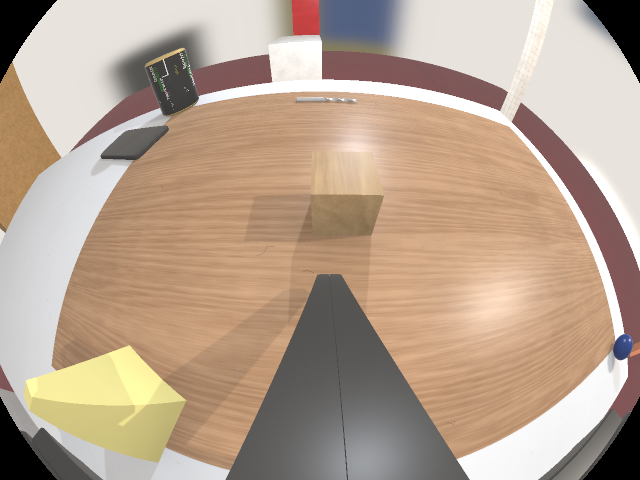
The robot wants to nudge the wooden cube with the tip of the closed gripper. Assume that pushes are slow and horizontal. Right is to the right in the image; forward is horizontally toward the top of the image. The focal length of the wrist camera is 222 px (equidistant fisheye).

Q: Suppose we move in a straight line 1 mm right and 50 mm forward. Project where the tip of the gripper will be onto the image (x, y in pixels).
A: [329, 203]

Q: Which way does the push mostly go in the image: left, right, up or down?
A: up

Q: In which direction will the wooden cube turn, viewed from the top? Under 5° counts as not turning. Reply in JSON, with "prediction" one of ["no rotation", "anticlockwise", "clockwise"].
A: {"prediction": "clockwise"}
